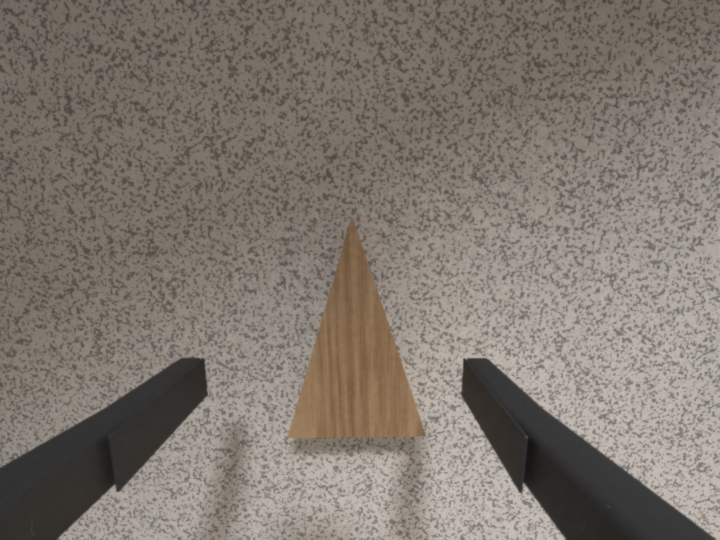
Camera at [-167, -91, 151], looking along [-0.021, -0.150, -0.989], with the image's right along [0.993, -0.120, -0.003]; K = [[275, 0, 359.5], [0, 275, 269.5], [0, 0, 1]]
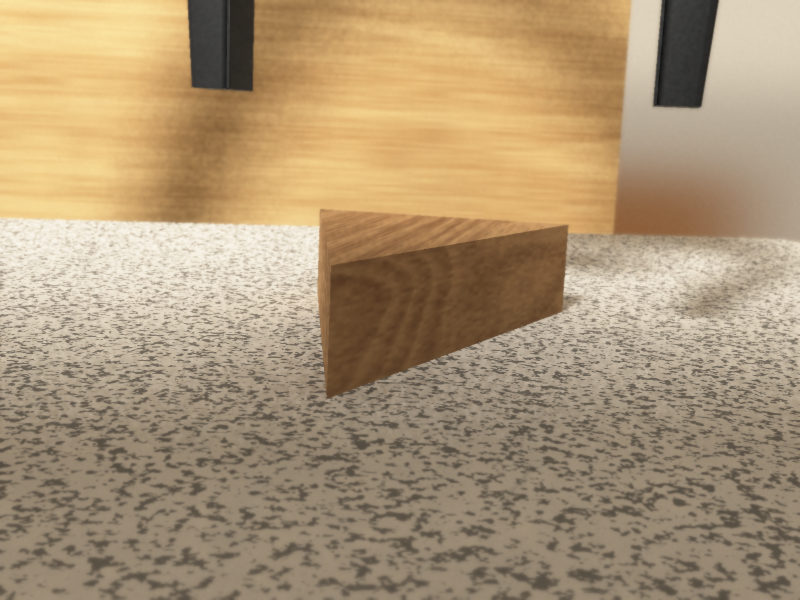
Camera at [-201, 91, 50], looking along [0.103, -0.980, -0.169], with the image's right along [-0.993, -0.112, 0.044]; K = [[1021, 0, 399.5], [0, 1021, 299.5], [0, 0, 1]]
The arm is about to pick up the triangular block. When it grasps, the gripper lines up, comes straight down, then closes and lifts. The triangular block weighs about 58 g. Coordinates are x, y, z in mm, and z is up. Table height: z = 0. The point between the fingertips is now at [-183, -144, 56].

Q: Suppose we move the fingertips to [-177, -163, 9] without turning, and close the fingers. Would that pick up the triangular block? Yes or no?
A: Yes

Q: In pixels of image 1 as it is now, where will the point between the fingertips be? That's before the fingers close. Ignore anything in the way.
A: [358, 362]

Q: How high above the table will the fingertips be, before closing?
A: 9 mm

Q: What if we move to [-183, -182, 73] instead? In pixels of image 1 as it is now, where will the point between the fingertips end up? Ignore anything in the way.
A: [344, 509]

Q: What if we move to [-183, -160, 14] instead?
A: [345, 361]
